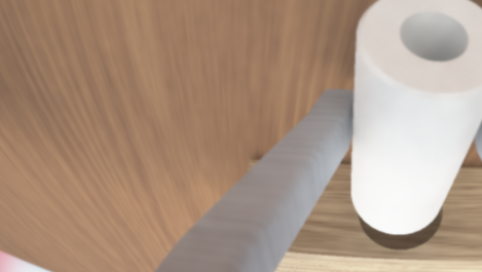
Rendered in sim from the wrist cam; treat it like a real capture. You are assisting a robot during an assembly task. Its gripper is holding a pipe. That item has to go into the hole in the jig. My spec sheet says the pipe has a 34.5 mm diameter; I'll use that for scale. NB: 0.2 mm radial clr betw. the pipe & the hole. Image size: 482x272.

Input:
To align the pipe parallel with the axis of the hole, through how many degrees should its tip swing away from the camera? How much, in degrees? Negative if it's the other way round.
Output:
-3
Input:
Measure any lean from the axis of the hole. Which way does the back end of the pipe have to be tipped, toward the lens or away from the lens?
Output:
Away from the lens
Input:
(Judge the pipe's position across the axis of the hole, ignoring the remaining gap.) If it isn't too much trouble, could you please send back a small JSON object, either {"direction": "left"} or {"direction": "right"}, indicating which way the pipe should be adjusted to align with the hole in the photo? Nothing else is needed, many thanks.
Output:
{"direction": "right"}
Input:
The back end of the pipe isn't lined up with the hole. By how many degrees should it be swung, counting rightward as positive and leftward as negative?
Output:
-7°
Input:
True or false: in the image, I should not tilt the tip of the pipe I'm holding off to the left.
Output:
True
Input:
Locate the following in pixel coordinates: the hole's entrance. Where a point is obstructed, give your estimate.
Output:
(400, 210)
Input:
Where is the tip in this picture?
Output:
(397, 190)
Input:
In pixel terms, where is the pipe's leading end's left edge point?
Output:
(351, 189)
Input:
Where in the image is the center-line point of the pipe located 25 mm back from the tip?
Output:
(405, 159)
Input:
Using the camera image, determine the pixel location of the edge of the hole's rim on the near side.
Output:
(401, 250)
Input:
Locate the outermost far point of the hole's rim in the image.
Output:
(399, 174)
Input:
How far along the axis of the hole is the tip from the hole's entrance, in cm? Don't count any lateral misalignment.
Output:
1.87 cm
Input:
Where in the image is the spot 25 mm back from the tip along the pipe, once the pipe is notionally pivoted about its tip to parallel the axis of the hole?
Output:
(396, 156)
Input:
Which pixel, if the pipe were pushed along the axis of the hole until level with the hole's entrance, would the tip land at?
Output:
(398, 211)
